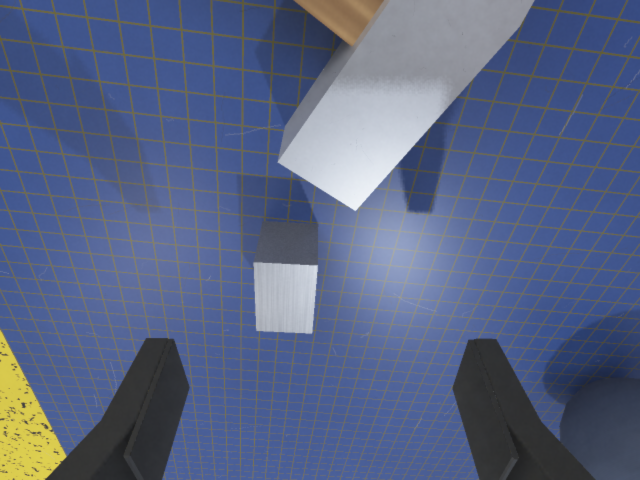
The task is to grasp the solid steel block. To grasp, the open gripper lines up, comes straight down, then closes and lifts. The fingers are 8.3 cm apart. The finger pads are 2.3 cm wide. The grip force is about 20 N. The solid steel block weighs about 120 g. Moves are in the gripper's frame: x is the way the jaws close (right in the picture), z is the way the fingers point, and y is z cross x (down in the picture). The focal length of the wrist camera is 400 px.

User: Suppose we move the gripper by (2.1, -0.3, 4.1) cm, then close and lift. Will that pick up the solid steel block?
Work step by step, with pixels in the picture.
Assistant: Open fingertips: (267, 268) and (487, 268)
Their height above the table: 0.6 cm
Way in: a finger hits the solid steel block at (261, 323).
Answer: No
